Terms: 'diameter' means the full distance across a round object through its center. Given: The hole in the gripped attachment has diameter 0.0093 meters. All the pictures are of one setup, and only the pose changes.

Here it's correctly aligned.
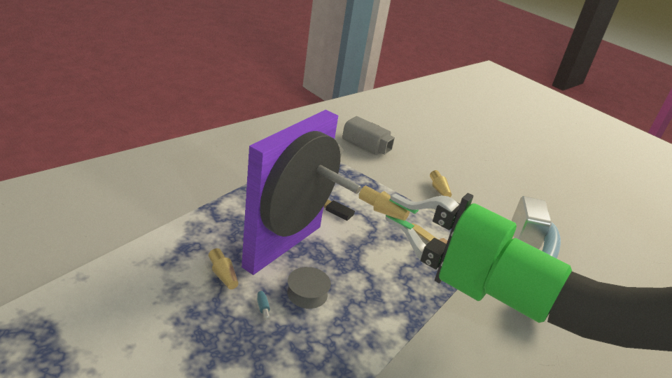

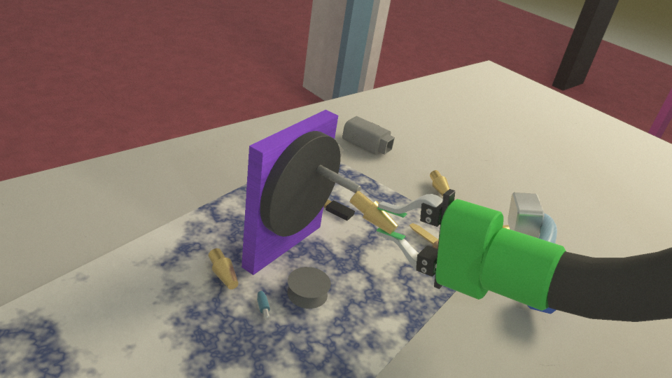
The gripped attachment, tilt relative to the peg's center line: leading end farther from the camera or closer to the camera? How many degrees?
closer, 9°

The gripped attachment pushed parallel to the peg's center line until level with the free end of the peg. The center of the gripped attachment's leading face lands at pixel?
(352, 195)

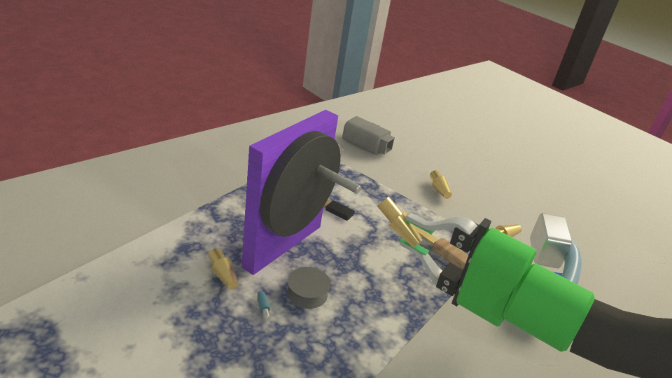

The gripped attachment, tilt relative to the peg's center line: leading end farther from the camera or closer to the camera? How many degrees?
closer, 20°

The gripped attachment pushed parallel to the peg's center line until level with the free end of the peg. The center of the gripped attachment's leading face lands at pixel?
(354, 186)

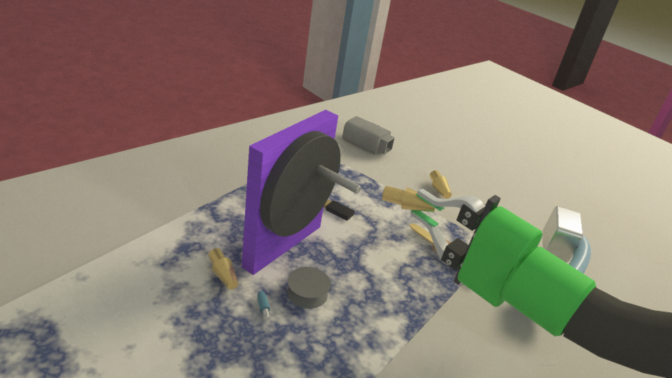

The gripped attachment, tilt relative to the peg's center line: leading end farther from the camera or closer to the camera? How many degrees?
closer, 10°

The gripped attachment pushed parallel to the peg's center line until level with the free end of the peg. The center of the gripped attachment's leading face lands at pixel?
(362, 181)

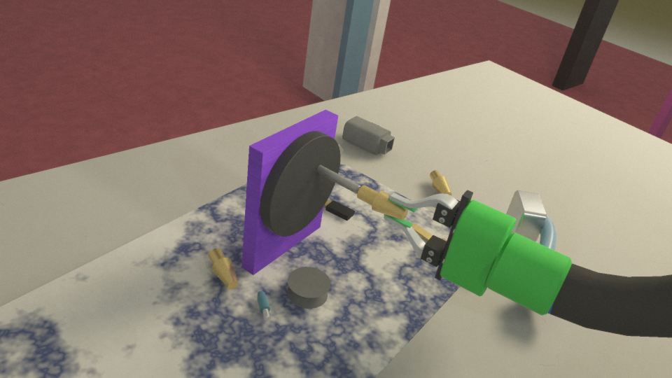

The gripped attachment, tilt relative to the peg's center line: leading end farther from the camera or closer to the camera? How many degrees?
0°

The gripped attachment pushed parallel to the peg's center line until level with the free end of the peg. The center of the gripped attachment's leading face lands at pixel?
(358, 190)

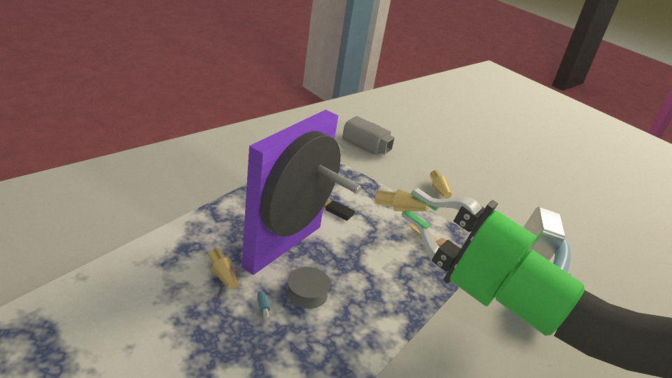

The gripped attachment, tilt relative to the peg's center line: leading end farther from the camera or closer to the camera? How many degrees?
0°

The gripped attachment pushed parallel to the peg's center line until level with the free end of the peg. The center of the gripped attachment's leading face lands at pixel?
(361, 188)

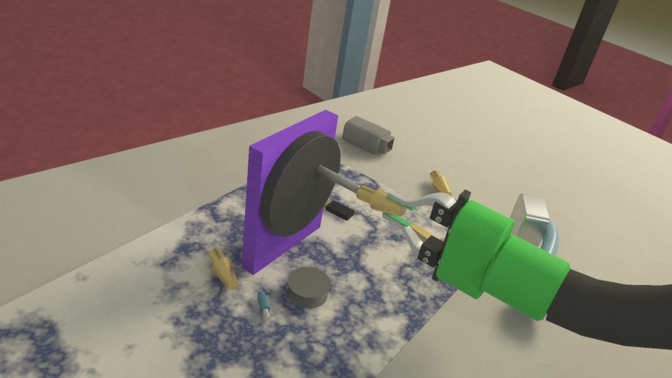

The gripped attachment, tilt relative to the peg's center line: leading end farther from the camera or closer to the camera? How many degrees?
farther, 10°

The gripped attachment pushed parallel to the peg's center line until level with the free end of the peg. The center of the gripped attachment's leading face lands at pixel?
(357, 190)

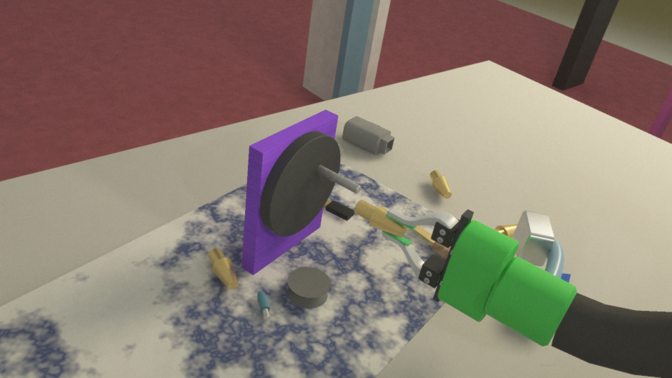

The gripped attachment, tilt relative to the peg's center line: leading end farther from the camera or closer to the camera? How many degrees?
0°

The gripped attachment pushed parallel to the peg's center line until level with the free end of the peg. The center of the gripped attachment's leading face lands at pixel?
(345, 199)
